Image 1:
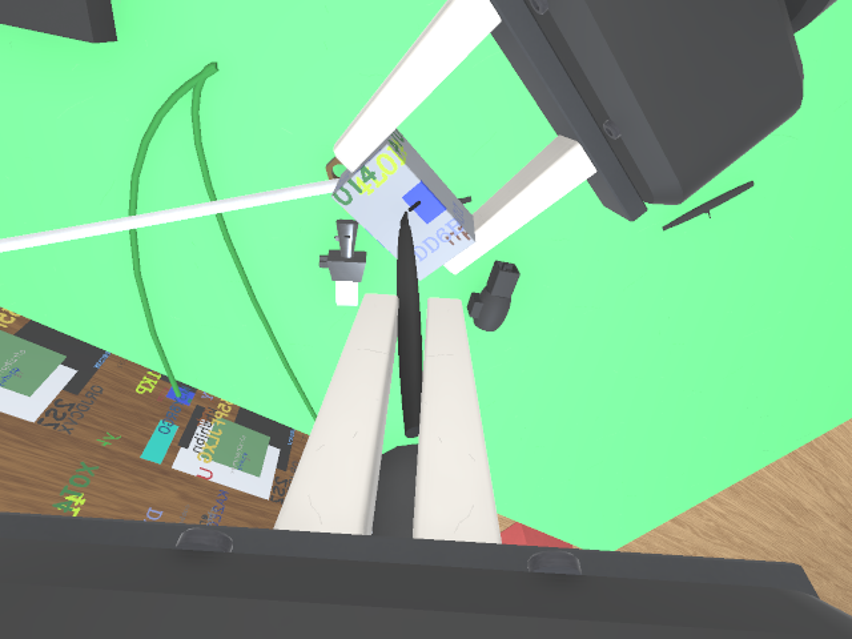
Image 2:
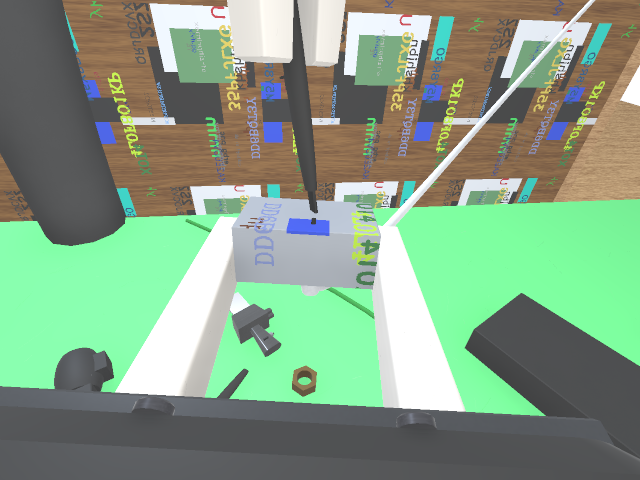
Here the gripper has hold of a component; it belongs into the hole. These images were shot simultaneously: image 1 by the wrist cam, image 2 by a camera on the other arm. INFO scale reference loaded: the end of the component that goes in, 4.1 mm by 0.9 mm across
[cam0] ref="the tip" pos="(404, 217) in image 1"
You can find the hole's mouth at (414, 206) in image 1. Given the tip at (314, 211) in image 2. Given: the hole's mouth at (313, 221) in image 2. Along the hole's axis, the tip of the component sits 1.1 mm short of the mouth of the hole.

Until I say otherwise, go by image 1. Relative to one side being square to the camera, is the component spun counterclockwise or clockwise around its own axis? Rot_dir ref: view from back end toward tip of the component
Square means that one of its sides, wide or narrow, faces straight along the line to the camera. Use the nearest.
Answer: Clockwise
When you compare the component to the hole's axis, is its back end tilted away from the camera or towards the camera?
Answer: Away
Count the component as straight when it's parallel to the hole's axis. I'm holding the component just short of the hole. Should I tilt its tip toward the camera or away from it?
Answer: Away from the camera.
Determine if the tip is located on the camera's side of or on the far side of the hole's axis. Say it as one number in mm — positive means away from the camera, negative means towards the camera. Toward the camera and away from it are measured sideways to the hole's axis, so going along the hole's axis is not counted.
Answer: 3.0
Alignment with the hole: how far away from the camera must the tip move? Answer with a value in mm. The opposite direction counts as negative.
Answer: -3.0
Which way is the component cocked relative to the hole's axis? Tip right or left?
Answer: Left
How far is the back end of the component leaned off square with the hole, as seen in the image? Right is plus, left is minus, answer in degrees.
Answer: 7°
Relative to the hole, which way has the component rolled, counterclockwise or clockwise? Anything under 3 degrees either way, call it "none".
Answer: Counterclockwise
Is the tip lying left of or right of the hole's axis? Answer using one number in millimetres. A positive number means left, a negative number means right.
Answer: 2.4
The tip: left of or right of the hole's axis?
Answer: Left
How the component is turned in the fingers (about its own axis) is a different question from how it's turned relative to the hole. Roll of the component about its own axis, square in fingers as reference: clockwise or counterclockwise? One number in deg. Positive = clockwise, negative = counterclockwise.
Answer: 22
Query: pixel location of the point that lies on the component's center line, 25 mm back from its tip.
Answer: (406, 280)
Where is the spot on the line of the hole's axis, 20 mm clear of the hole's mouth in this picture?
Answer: (409, 244)
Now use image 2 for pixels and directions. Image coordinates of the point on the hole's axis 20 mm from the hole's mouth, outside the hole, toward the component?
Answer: (317, 140)
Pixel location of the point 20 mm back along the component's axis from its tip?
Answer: (303, 132)
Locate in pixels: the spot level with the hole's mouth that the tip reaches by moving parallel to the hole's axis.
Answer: (313, 215)
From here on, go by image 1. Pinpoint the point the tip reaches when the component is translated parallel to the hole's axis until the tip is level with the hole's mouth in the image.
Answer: (404, 215)
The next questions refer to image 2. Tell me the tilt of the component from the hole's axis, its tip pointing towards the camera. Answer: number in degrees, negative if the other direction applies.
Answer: 2
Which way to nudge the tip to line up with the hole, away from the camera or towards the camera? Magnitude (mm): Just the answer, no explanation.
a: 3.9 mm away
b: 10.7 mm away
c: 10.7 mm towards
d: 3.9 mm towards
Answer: d
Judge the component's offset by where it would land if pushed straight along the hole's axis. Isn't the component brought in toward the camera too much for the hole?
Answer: No
